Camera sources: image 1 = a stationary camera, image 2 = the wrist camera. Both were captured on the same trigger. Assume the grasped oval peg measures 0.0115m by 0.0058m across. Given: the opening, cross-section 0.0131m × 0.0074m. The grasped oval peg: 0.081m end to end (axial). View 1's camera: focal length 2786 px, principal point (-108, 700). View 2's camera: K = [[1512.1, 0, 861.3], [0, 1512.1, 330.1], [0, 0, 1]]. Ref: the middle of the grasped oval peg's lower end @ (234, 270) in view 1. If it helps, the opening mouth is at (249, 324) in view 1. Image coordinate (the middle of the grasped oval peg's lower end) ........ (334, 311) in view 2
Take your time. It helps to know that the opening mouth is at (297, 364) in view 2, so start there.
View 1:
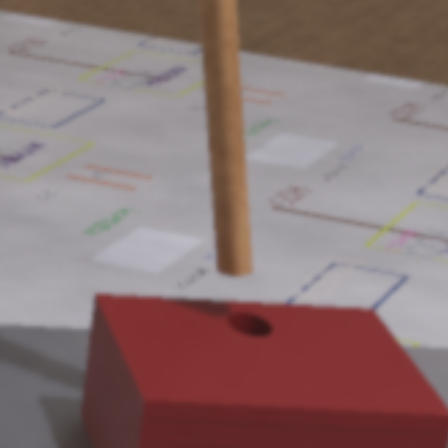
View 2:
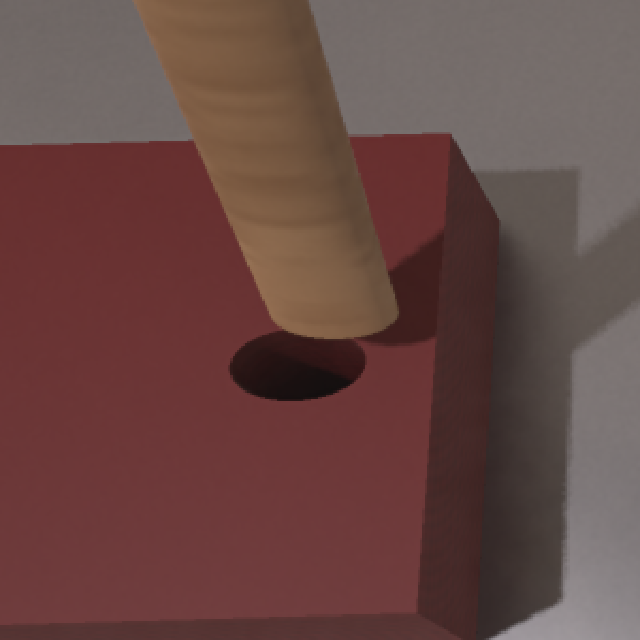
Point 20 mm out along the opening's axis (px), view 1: (266, 206)
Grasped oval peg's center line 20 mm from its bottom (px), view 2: (288, 185)
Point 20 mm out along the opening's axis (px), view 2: (212, 288)
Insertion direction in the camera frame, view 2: [0.00, 0.34, 0.94]
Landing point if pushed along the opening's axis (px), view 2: (359, 338)
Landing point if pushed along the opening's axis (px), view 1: (229, 313)
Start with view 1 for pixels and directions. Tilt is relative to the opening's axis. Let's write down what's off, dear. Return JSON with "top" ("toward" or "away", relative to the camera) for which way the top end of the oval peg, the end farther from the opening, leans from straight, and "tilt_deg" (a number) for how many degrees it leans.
{"top": "away", "tilt_deg": 5}
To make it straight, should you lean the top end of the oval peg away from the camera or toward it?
toward
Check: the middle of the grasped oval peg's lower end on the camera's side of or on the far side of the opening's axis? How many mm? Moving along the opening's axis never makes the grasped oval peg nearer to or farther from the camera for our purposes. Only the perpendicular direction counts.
5 mm to the far side
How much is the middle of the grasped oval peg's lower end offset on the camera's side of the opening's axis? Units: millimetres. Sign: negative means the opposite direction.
-5
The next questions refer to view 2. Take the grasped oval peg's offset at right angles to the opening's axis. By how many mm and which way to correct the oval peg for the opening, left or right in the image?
6 mm left
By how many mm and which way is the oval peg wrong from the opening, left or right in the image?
6 mm right
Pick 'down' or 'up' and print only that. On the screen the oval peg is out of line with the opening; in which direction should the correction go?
down
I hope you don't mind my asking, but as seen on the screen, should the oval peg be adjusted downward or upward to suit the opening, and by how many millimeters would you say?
Downward, 3 mm
